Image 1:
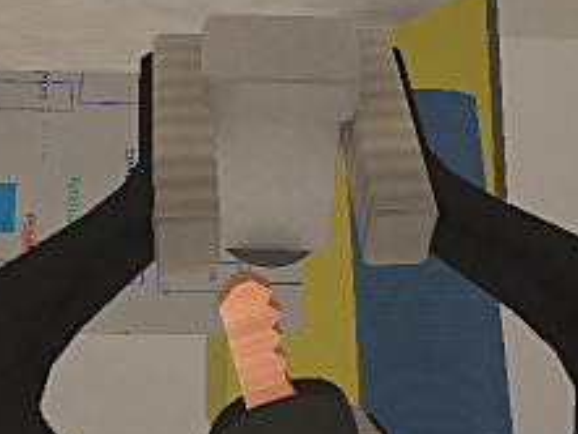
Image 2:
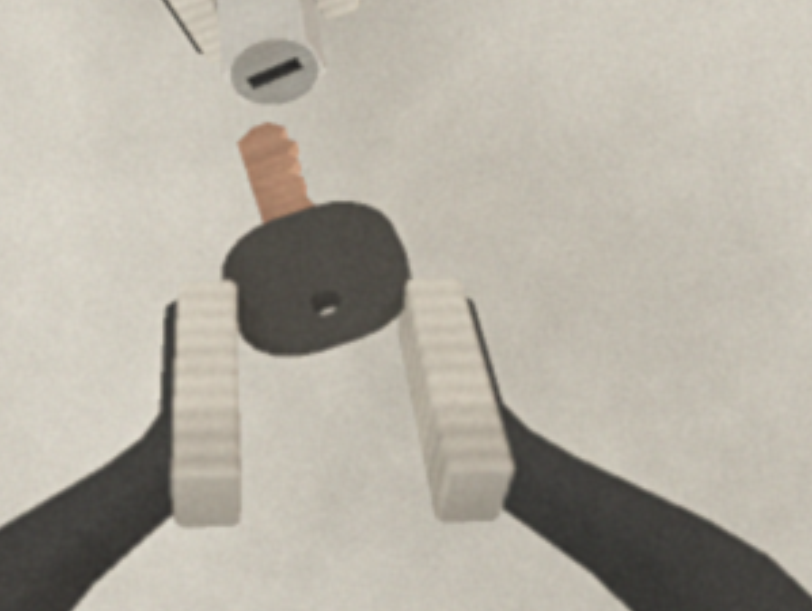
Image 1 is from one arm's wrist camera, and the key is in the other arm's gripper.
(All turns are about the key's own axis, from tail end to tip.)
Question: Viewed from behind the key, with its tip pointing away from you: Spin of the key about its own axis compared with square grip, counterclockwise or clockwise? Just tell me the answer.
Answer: Counterclockwise
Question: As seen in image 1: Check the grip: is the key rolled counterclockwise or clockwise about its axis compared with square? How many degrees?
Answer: Clockwise, 16°
